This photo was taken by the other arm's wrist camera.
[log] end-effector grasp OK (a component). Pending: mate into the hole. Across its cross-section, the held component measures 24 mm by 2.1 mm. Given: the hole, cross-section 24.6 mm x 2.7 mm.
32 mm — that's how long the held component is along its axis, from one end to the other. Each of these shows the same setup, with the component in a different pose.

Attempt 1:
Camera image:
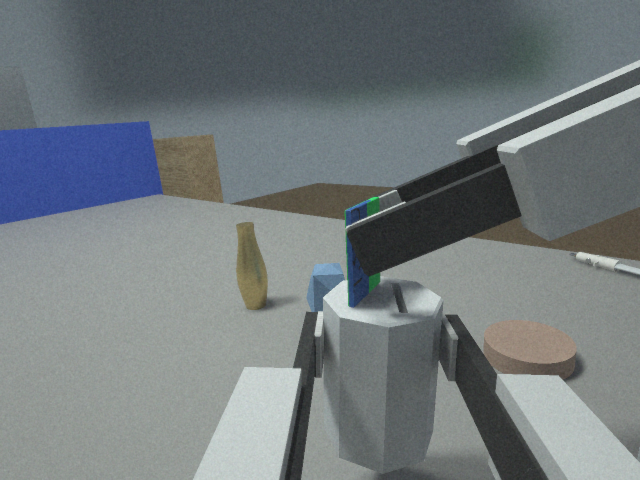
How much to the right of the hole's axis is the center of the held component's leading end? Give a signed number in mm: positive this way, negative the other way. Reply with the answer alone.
-11.5

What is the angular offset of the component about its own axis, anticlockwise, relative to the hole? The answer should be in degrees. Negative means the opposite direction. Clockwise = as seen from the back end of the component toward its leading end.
-25

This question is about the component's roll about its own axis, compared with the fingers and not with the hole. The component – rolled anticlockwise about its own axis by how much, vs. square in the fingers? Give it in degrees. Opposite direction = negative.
-25
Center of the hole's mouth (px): (399, 296)

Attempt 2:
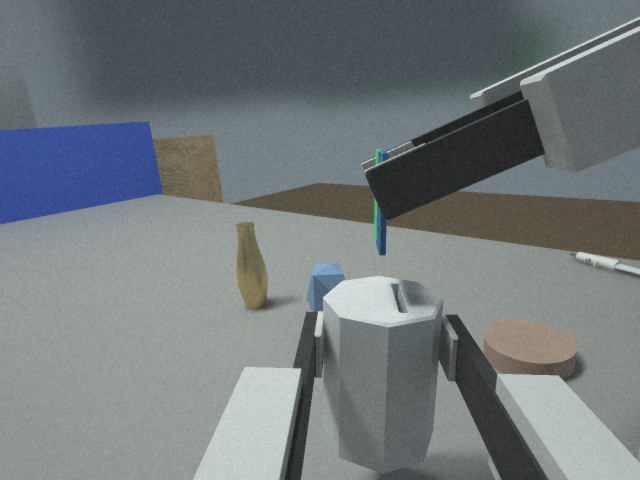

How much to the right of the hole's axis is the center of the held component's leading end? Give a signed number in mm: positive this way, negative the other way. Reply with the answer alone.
-7.4

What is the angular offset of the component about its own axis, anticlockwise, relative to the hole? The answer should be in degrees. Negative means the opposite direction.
0

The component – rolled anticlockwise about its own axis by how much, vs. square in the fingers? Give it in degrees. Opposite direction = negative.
0

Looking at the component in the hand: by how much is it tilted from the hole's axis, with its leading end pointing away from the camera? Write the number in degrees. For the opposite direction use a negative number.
-1
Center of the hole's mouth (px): (399, 296)

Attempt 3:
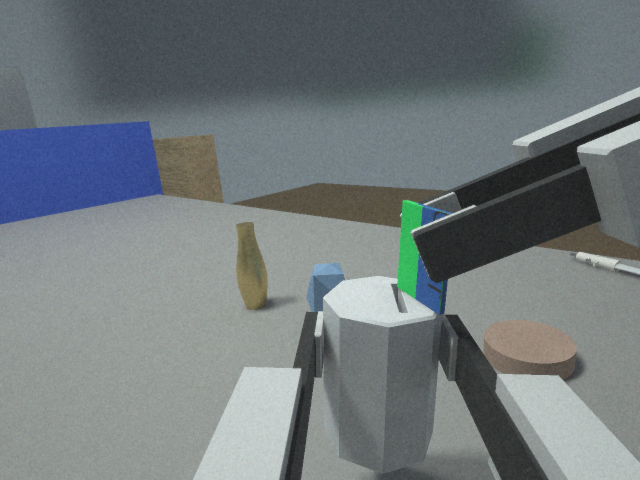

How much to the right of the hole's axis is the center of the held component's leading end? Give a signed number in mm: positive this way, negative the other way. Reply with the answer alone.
6.6

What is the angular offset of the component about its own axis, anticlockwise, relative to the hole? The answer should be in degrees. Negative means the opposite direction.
25

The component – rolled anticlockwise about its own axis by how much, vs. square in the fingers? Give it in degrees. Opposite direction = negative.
25

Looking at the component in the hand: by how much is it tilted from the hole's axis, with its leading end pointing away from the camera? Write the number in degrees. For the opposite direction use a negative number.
-1
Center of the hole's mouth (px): (399, 296)

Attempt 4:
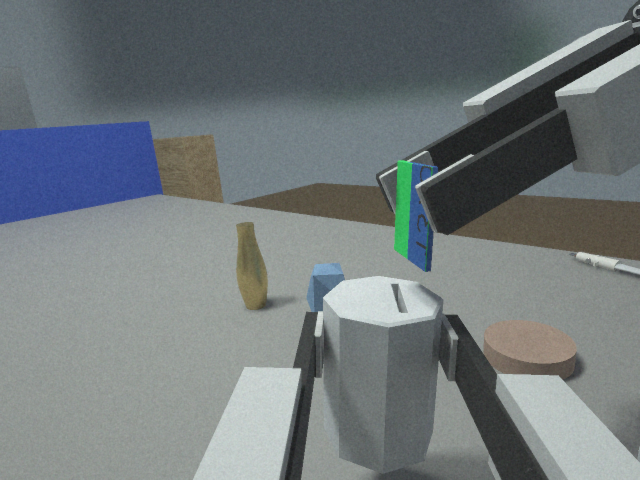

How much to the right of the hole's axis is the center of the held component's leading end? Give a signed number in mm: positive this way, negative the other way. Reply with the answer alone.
3.3

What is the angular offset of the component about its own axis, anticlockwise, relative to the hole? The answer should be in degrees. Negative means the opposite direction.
16

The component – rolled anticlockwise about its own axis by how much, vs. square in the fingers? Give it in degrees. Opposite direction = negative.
-2

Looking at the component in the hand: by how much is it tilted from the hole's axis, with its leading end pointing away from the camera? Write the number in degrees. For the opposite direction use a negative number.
0
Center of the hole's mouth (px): (399, 296)

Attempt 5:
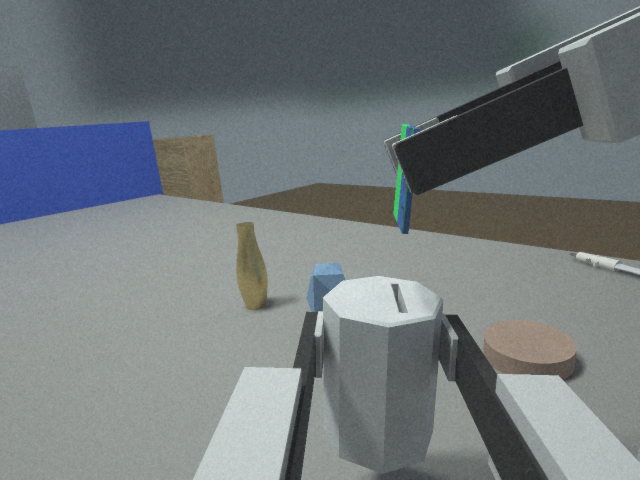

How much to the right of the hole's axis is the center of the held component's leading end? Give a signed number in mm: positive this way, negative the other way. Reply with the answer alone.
-0.7

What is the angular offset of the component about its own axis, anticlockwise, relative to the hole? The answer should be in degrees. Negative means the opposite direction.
0

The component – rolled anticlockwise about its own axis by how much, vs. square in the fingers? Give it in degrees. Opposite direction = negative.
0

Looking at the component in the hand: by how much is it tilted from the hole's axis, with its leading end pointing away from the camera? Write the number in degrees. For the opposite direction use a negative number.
3
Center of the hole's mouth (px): (399, 296)

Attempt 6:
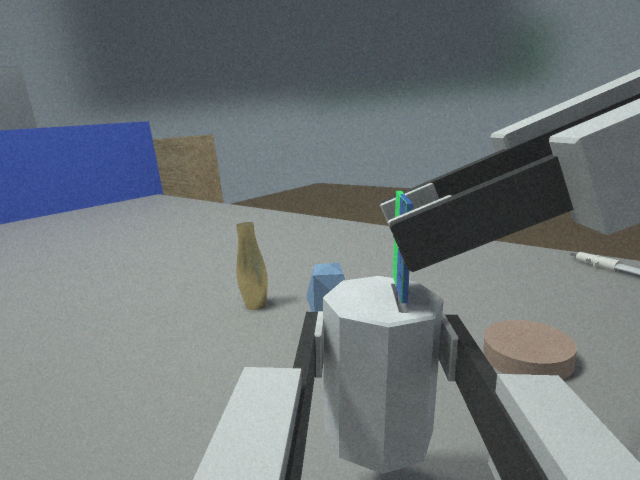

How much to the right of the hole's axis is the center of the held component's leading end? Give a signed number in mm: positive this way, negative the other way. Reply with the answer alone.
0.0

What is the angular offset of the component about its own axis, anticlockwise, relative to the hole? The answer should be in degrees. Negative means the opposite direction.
0

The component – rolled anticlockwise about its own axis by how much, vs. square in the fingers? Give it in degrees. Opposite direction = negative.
0

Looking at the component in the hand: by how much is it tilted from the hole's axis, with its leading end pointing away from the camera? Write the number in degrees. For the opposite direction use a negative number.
0
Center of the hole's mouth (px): (399, 296)

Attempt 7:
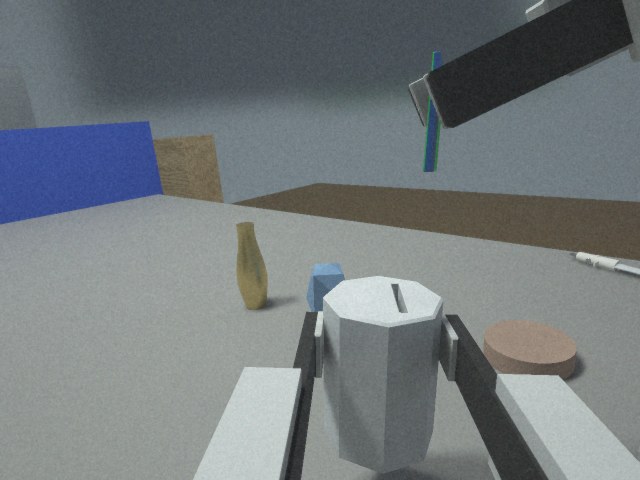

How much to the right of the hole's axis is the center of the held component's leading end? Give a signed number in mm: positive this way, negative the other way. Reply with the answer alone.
7.7

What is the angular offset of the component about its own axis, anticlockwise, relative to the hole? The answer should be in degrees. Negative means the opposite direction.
-16

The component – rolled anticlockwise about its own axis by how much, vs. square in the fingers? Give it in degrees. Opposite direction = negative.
-17

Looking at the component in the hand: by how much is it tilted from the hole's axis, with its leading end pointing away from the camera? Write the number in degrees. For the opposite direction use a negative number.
-5
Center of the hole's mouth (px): (399, 296)

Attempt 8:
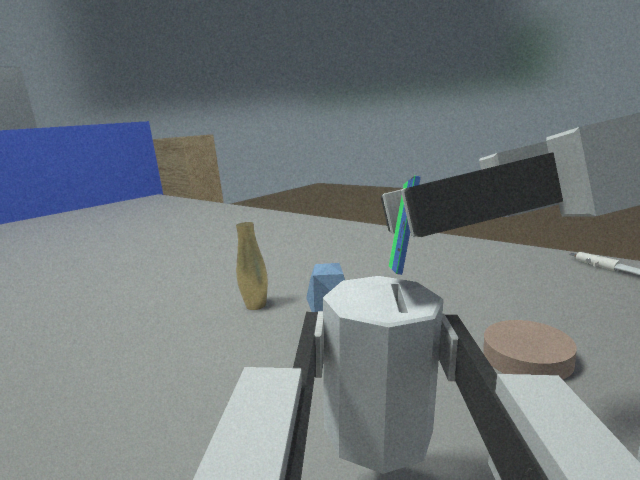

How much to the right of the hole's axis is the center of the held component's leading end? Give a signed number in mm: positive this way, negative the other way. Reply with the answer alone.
-1.9

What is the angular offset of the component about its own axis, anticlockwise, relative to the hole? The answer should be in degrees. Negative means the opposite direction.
-2

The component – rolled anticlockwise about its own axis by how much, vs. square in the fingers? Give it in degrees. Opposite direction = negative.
-8

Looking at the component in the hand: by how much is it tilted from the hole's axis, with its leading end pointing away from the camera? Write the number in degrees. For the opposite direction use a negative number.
-15
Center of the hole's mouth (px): (399, 296)
